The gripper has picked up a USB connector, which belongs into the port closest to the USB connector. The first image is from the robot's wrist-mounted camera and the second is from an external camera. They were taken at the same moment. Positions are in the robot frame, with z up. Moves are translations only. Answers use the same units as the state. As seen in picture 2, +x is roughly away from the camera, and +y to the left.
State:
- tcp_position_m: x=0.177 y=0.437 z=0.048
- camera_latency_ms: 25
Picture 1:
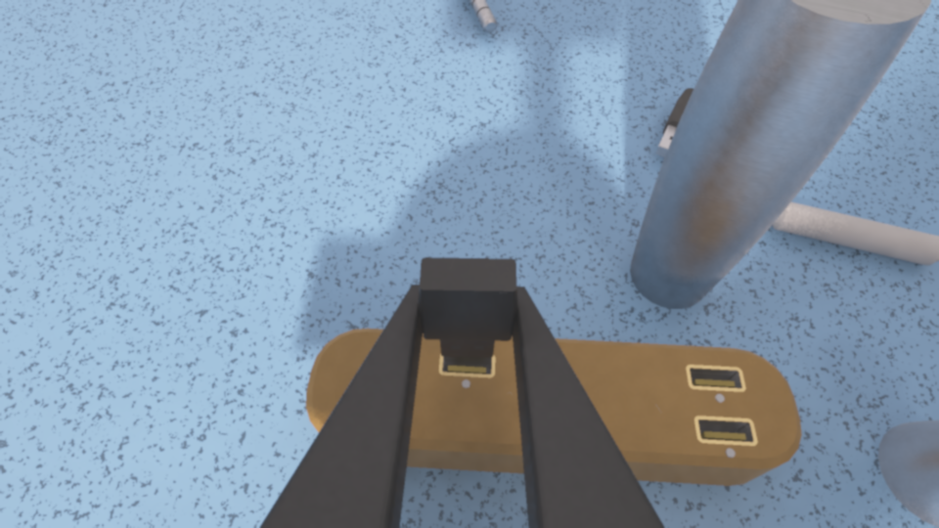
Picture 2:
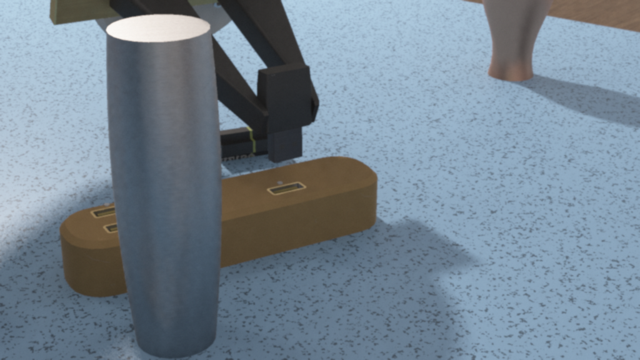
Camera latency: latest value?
25 ms
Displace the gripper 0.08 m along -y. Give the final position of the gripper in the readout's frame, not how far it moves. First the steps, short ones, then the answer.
Now at x=0.177 y=0.437 z=0.048
Move by x=0.000 y=-0.080 z=0.000
x: 0.177 + 0.000 = 0.177
y: 0.437 - 0.080 = 0.357
z: 0.048 + 0.000 = 0.048
So: x=0.177 y=0.357 z=0.048
